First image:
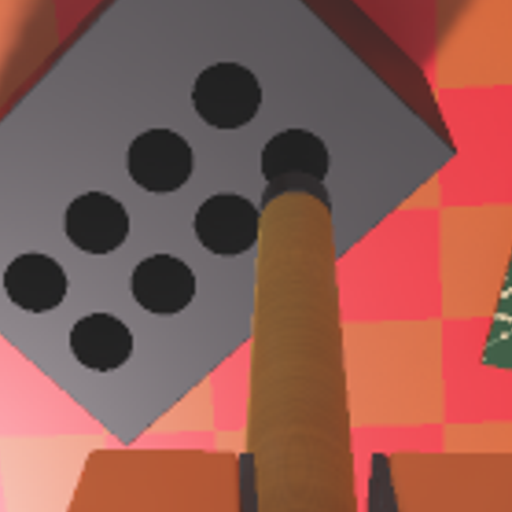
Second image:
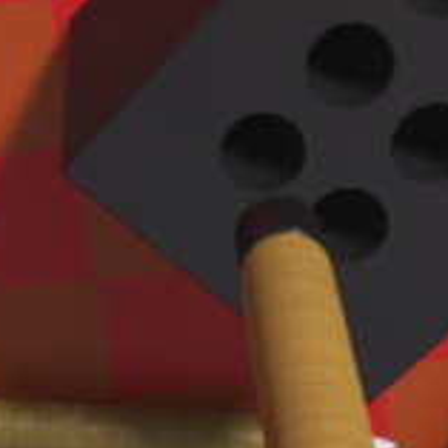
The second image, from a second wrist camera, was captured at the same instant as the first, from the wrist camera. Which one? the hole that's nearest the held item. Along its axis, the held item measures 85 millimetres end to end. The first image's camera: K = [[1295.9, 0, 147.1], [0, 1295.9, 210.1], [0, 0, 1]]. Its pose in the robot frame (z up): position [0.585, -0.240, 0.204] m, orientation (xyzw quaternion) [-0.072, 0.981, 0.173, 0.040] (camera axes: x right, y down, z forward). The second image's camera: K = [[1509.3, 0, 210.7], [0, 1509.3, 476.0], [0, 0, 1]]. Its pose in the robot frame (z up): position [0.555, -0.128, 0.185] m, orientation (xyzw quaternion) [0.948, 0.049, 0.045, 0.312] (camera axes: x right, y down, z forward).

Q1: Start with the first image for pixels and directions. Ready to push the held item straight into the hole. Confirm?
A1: Yes. It's lined up and straight, so guide it straight in.
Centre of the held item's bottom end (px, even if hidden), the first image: x=295, y=201
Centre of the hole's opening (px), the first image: x=294, y=161
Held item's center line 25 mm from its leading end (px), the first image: x=296, y=285
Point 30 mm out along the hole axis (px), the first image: x=295, y=246
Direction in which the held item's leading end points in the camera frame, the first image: [0.10, -0.33, 0.94]
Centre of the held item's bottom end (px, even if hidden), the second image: x=277, y=230
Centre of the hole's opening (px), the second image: x=262, y=153
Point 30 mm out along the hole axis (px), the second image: x=291, y=303
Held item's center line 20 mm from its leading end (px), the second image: x=299, y=344
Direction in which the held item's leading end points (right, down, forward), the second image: [-0.06, -0.60, 0.80]
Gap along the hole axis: 16 mm
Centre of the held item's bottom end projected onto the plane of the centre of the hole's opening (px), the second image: x=262, y=155
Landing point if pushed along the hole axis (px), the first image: x=294, y=160
